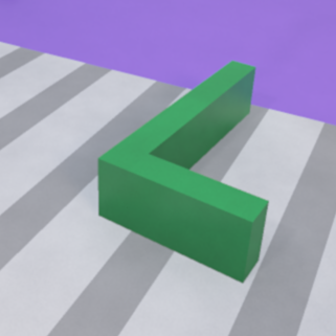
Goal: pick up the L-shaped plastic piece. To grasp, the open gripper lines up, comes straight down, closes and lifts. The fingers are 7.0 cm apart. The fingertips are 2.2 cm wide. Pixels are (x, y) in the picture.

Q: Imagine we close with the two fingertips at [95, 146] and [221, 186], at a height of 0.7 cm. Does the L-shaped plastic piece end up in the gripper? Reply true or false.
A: true
